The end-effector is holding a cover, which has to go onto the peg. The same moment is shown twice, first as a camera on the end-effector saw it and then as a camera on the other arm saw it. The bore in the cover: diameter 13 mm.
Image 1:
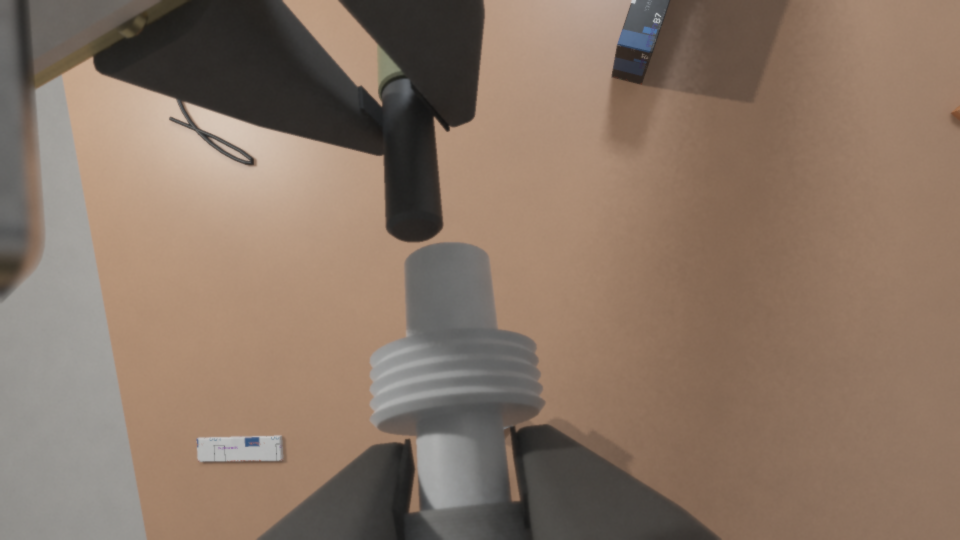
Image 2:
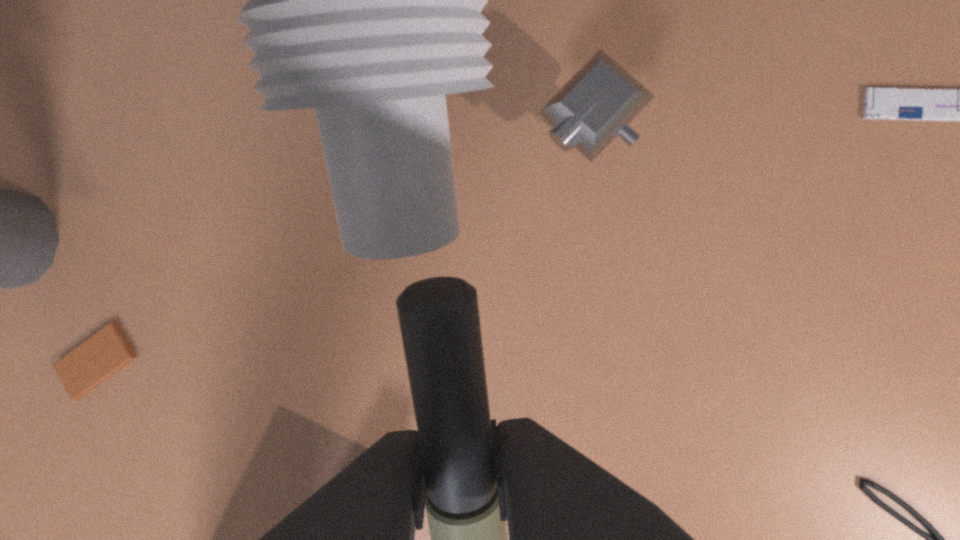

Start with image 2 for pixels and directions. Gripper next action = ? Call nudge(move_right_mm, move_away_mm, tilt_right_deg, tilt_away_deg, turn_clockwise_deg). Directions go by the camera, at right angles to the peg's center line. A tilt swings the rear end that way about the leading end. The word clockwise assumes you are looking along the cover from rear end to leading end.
nudge(3.8, -5.4, 0, 1, 0)

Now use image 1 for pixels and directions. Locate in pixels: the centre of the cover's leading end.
[447, 262]

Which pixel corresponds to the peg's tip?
[415, 231]

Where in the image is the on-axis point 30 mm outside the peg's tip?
[423, 372]

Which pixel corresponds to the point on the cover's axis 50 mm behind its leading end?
[467, 532]

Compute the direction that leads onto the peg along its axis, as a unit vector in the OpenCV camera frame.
[-0.11, -0.89, 0.44]

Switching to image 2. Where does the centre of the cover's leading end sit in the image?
[402, 239]

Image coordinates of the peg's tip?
[435, 288]

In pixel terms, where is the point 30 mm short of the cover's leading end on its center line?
[368, 20]

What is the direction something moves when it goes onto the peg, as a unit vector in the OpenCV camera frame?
[0.09, 0.93, 0.35]

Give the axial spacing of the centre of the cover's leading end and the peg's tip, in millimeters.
7 mm

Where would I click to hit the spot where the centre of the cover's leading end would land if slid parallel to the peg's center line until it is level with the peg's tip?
[408, 279]

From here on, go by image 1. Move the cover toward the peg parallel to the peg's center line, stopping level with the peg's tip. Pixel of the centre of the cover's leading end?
[444, 235]
